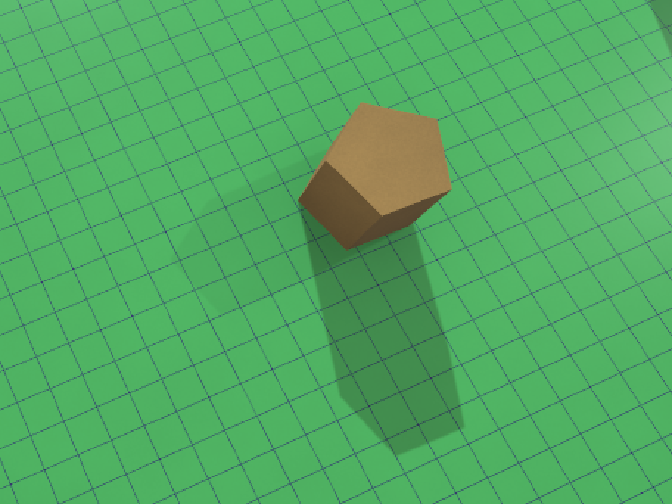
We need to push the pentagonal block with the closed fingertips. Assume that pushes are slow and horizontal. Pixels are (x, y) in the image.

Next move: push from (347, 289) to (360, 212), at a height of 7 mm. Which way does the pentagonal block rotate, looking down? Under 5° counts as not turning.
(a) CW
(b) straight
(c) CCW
b
